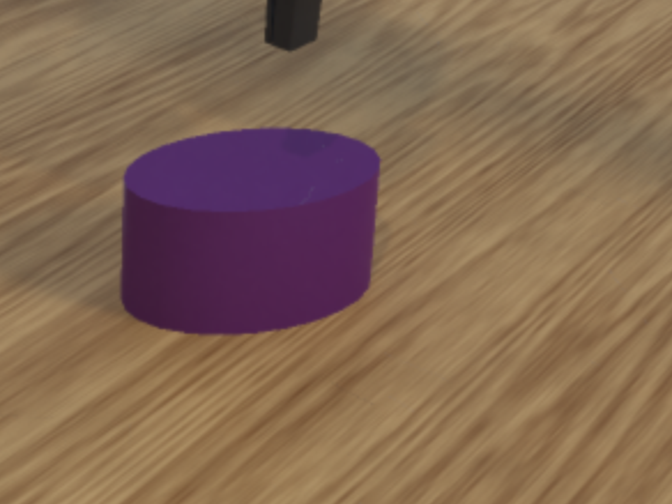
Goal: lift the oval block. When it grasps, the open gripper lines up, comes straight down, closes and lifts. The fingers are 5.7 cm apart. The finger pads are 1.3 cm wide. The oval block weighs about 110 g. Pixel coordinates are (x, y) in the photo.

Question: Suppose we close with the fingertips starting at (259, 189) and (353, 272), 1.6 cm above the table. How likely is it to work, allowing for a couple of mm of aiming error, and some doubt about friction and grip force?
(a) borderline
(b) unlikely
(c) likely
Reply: c
